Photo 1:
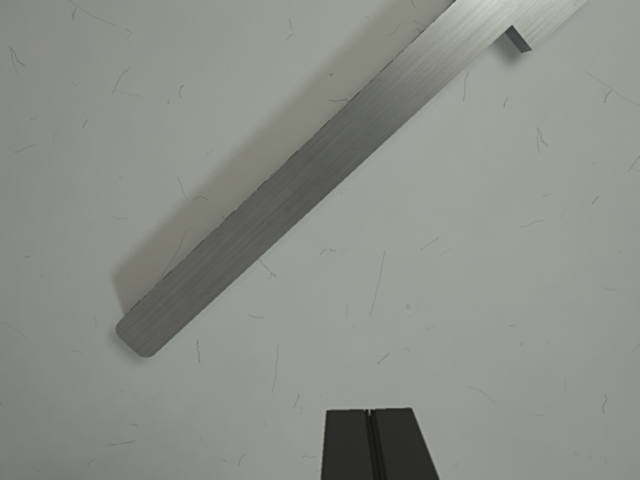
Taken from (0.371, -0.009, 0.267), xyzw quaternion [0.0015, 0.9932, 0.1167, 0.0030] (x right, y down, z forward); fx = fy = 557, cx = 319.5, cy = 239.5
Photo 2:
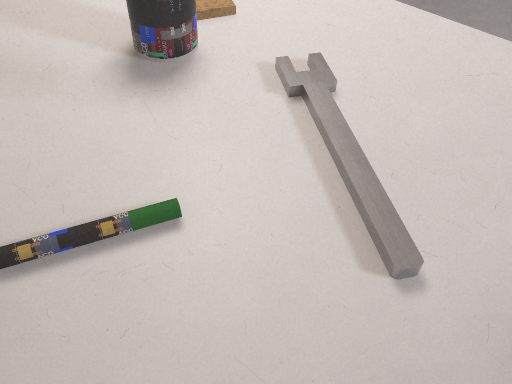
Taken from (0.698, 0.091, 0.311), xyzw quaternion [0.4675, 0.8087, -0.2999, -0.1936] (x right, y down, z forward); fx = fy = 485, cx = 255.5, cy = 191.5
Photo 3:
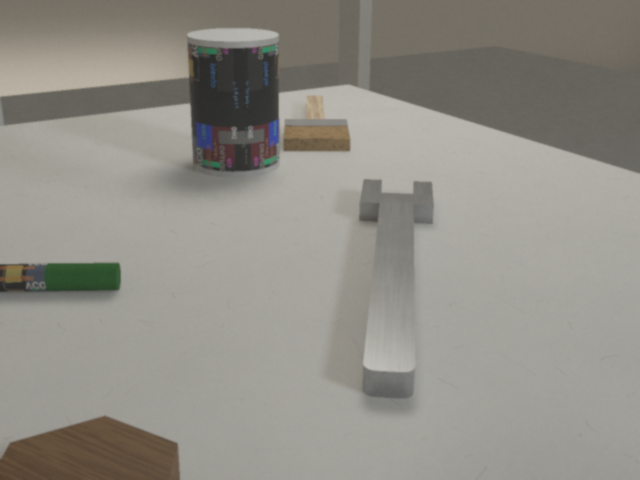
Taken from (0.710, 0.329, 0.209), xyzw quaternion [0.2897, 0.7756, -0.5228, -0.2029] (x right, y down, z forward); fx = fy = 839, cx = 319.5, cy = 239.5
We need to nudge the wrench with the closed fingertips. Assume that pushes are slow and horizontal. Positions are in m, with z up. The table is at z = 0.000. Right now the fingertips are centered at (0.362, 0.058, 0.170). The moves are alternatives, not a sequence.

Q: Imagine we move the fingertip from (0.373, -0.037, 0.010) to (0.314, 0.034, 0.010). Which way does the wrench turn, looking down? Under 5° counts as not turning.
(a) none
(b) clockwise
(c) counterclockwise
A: b

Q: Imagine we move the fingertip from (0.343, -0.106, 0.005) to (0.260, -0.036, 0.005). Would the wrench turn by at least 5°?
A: Yes.

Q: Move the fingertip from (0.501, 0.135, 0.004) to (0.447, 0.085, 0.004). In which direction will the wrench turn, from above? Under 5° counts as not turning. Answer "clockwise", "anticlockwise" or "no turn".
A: no turn
